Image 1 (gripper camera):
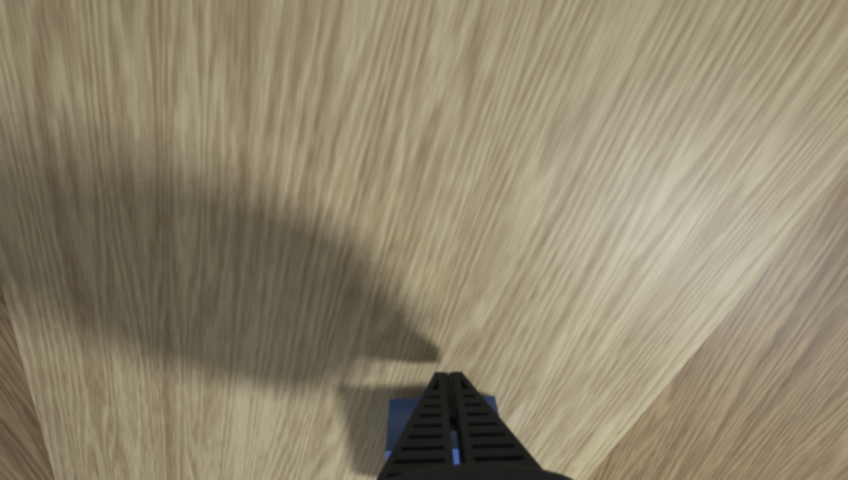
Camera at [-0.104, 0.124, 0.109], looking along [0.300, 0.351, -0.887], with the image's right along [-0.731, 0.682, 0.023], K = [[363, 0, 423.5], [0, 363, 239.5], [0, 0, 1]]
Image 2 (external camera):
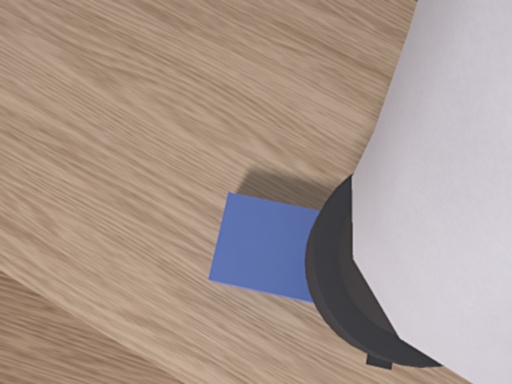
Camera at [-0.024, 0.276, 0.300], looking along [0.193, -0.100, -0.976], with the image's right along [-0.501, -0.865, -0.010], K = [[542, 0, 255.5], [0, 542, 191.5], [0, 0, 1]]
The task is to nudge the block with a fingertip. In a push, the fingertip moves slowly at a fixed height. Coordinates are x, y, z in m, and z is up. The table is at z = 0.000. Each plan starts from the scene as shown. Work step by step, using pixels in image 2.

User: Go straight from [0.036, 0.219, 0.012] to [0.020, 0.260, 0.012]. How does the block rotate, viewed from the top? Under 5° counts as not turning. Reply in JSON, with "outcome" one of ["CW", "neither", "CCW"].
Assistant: Center of mass: [275, 249]
Path: [297, 163] to [246, 225]
Looking along the push, its line passes 0.020 m right of the center of mass.
Pushing on the right turns it counterclockwise.
Answer: {"outcome": "CCW"}

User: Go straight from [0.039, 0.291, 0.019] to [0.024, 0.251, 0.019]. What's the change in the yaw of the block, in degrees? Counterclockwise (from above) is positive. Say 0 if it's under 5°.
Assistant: Center of mass: [275, 249]
Path: [177, 222] to [256, 208]
Looking along the push, its line passes 0.023 m left of the center of mass.
Pushing on the left turns it clockwise.
Answer: -19

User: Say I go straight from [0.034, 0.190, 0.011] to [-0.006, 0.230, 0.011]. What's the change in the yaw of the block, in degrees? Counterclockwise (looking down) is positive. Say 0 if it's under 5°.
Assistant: Center of mass: [275, 249]
Path: [343, 142] to [320, 239]
Looking along the push, its line passes 0.022 m left of the center of mass.
Pushing on the left turns it clockwise.
Answer: -25

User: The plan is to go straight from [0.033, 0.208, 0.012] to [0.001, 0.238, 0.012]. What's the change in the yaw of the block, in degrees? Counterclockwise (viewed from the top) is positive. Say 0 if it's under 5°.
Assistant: Center of mass: [275, 249]
Path: [315, 158] to [300, 236]
Looking along the push, its line passes 0.011 m left of the center of mass.
Pushing on the left turns it clockwise.
Answer: -14

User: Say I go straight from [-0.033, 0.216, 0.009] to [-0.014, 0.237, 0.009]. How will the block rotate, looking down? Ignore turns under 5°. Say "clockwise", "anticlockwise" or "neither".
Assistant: Center of mass: [275, 249]
Path: [368, 271] to [314, 259]
Looking along the push, its line passes 0.001 m left of the center of mass.
That leaves almost no lever to turn it.
Answer: neither
